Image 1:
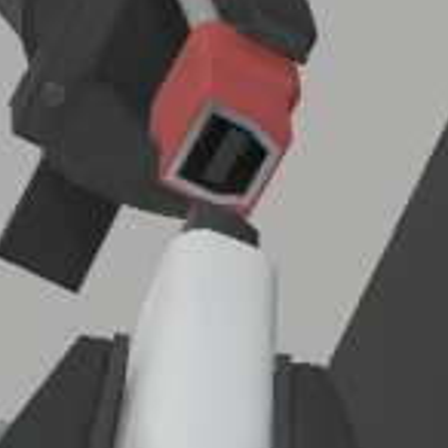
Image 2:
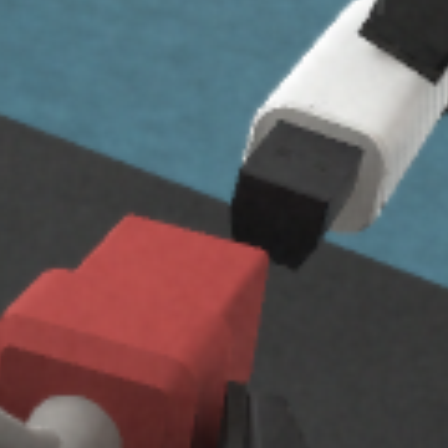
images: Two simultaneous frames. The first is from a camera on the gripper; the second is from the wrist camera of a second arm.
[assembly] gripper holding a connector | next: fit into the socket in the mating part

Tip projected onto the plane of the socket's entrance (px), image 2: (212, 305)
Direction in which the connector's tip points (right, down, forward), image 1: [0.04, -0.22, 0.97]
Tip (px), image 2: (274, 222)
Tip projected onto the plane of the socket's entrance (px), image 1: (216, 174)
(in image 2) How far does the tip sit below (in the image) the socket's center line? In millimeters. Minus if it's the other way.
0
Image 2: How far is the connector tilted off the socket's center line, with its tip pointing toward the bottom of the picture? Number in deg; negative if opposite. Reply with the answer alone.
2
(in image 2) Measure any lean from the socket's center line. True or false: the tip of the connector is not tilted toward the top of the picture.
True
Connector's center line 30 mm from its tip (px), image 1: (196, 394)
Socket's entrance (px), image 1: (225, 159)
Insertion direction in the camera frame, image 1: [-0.01, -0.23, 0.97]
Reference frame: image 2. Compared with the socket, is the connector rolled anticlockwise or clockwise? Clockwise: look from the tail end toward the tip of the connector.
Anticlockwise
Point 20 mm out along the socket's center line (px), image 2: (258, 206)
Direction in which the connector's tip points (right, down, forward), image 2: [-0.32, 0.21, -0.93]
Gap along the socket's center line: 17 mm
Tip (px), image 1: (215, 242)
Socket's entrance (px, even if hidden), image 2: (186, 298)
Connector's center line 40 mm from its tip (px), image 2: (388, 66)
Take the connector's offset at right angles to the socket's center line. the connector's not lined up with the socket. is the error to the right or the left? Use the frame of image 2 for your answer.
to the right
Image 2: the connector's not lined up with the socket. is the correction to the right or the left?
to the left
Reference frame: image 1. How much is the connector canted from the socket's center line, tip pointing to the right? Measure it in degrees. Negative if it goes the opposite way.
3
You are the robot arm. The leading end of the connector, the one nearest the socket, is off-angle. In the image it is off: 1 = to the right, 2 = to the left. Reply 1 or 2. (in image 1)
1
